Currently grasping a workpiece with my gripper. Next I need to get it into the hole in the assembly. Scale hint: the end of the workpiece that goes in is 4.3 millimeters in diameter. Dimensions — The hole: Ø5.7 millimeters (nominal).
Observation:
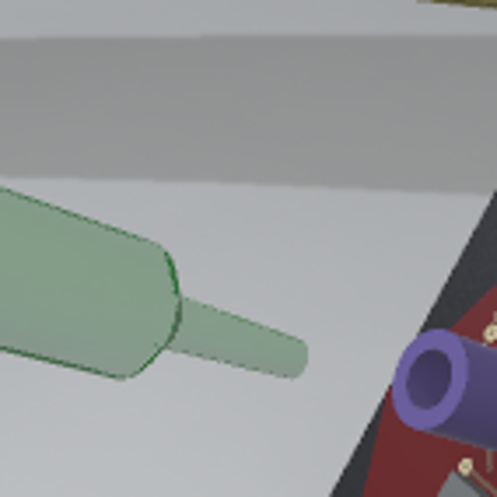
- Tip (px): [293, 358]
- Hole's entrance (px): [428, 379]
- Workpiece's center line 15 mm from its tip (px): [152, 315]
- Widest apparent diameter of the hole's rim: 62 px
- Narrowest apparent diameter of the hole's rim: 43 px
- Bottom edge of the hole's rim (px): [419, 408]
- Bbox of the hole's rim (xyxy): [406, 349, 451, 409]
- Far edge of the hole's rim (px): [408, 372]
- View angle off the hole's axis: 46°
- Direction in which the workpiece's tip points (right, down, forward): [0.63, 0.17, 0.76]
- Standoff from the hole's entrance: 14.2 mm
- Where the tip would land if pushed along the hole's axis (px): [411, 395]
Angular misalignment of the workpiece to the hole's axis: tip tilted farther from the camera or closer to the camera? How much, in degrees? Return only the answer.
6° farther
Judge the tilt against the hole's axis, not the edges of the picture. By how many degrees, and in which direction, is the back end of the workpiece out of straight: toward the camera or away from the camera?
6°, toward the camera
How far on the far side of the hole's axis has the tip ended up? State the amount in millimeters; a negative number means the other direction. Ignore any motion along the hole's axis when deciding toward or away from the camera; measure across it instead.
+1.6
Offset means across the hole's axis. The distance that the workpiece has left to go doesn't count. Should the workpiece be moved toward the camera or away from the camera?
toward the camera
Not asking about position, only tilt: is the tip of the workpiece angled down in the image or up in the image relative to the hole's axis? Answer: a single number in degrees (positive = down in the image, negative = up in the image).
0
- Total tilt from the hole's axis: 6°
